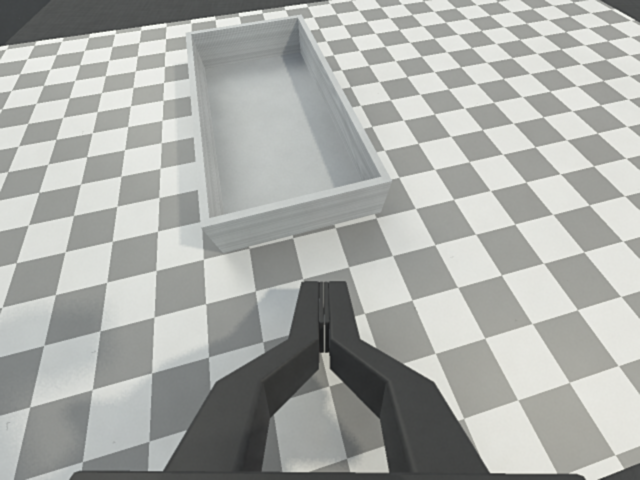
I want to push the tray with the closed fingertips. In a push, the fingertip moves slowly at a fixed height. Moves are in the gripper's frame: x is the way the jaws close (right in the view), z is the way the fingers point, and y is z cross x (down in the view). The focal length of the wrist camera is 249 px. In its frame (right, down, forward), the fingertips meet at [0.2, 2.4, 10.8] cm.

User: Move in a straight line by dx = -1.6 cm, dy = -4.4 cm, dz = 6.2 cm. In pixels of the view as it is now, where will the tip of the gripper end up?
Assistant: [295, 165]

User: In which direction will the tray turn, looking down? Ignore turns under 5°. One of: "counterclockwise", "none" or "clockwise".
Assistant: none

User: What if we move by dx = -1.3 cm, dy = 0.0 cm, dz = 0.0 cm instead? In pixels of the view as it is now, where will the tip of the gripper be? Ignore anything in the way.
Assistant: [293, 296]
